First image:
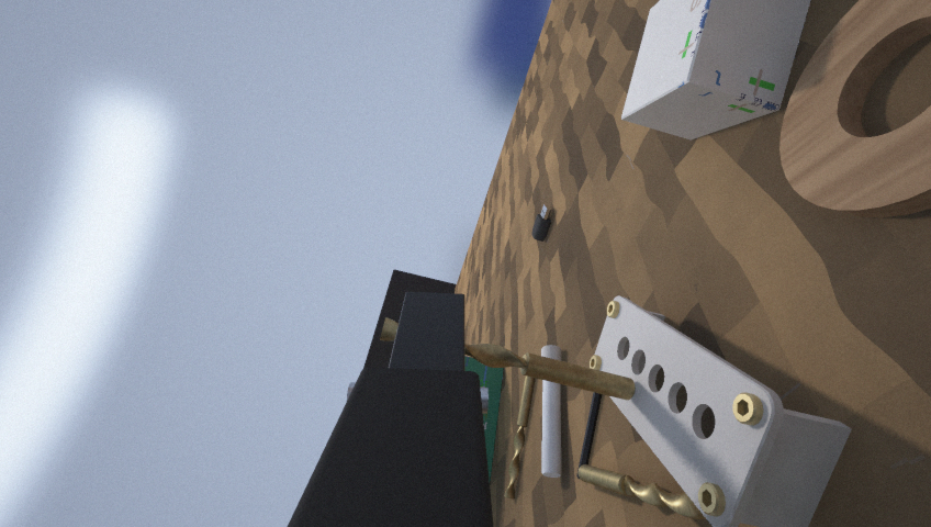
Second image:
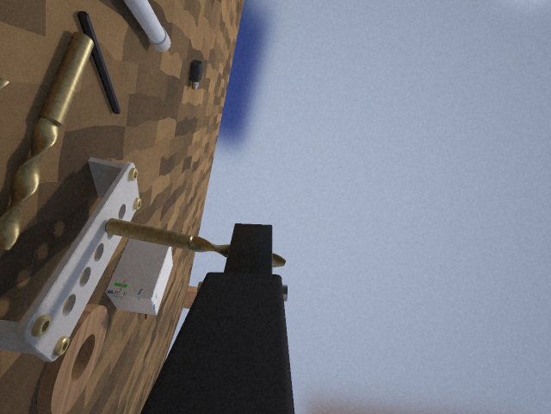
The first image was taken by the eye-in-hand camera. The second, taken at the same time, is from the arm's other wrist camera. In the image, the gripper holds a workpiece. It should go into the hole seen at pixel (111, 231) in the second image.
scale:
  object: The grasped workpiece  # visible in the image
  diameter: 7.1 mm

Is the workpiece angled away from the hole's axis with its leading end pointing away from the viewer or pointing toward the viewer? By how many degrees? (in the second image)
Toward, 1°
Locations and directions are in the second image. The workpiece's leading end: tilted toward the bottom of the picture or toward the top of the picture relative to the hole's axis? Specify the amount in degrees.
Up, 1°
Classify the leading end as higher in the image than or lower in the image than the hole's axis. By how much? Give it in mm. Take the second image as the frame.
Higher, 2 mm
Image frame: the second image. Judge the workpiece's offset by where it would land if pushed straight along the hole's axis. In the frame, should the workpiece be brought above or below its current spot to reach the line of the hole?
Below
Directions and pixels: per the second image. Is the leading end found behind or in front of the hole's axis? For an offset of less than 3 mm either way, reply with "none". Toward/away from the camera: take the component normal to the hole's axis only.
In front
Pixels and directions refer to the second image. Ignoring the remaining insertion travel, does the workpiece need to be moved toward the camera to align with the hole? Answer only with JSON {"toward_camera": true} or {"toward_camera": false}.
{"toward_camera": false}
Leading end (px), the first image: (630, 389)
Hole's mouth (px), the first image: (638, 362)
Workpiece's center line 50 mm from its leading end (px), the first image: (481, 353)
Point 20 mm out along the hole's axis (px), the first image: (580, 348)
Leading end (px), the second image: (108, 225)
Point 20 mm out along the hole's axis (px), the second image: (155, 239)
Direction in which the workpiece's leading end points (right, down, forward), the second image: [-0.96, -0.24, -0.16]
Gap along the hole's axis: 1 mm
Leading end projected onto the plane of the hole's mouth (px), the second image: (105, 224)
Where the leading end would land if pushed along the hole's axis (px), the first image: (633, 390)
